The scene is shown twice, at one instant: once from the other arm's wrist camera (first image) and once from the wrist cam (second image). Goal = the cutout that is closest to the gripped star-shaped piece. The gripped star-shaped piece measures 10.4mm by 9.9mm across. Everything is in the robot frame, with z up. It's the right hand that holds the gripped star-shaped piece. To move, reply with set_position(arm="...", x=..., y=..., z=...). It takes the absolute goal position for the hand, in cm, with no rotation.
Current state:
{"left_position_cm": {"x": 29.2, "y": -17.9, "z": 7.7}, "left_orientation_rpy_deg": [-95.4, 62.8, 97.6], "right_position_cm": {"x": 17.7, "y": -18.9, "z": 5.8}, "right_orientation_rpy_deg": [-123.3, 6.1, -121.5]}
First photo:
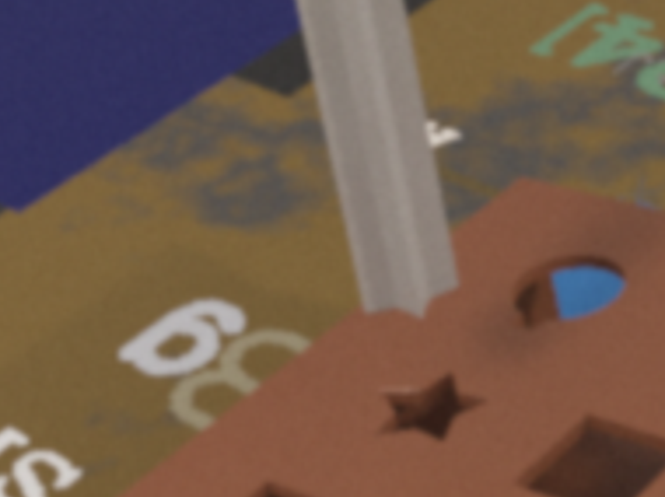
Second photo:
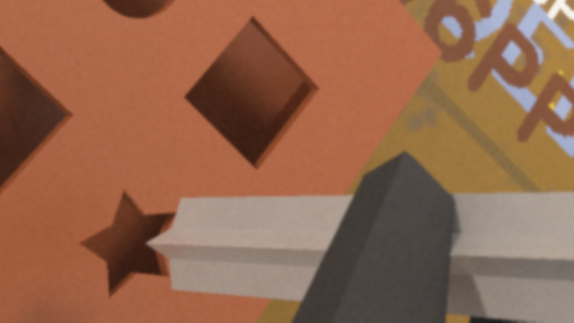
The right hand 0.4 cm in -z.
set_position(arm="right", x=17.7, y=-18.9, z=5.4)
